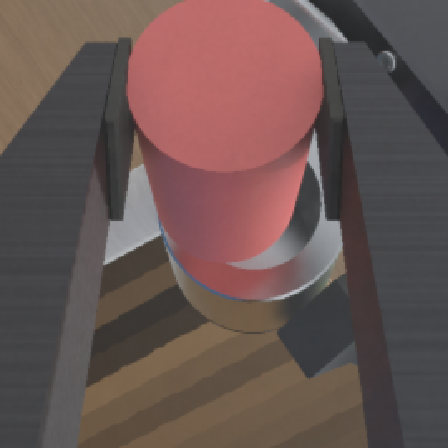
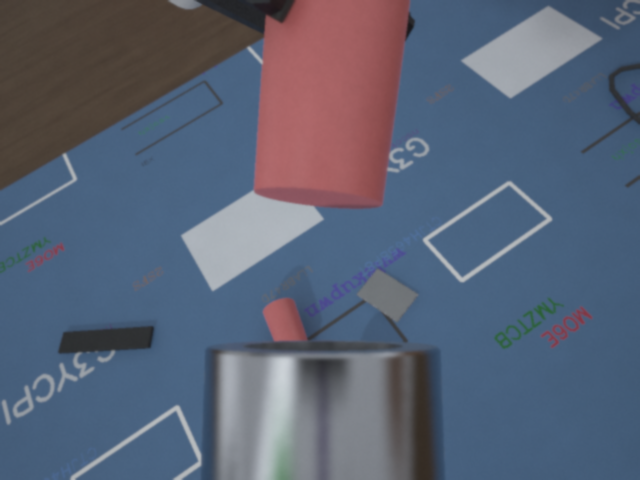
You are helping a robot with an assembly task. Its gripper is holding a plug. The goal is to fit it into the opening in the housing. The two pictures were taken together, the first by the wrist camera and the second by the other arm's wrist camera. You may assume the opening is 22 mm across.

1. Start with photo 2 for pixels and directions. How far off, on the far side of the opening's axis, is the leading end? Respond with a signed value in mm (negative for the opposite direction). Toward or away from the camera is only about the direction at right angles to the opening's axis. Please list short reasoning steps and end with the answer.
Photo 2: leading end at (318, 199), opening at (322, 345)
Photo 1: leading end at (224, 193), opening at (254, 200)
Let g be the gap along the axis, d the offset away from photo 2's camera, and s the offset to the right in photo 2
s ≈ -0.7 mm
In photo 2 it looks 22.4 mm out along the axis: 1.0 g + 0.06 d = 22.4
In photo 1 it looks -4.2 mm across the axis (right is positive): -0.78 d - 0.63 s = -4.2
Solving: g = 22.0 mm, d = 6.0 mm
Answer: 6.0
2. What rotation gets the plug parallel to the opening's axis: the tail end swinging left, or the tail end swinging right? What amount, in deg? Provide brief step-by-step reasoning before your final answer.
Leading end at (318, 199)
30 mm back along its center line: (337, 14)
If it were straight, that would be at (318, 21)
The difference has a component of 18.4 px right
At about 6.14 px/mm, that's 18.4 / 6.14 = 3.0 mm
Its tail end leans asin(3.0 / 30) = 6° that way, so its leading end points left
Answer: left, 6 deg
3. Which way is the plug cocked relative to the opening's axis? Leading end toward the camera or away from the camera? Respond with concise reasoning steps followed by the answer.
Leading end at (318, 199)
30 mm back along its center line: (337, 14)
If it were straight, that would be at (318, 21)
The difference has a component of 9.2 px toward the camera
At about 3.47 px/mm, that's 9.2 / 3.47 = 2.7 mm
Its tail end leans asin(2.7 / 30) = 5° that way, so its leading end points away from the camera
Answer: away
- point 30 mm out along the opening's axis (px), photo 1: (256, 150)
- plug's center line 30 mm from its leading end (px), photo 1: (225, 102)
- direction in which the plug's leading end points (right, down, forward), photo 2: [-0.10, 0.99, -0.07]
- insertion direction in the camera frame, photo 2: [0.00, 0.99, -0.16]
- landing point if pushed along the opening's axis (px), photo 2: (318, 343)
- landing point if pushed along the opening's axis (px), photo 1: (226, 225)
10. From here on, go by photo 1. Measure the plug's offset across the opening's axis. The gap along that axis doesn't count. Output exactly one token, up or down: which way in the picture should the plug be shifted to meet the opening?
up
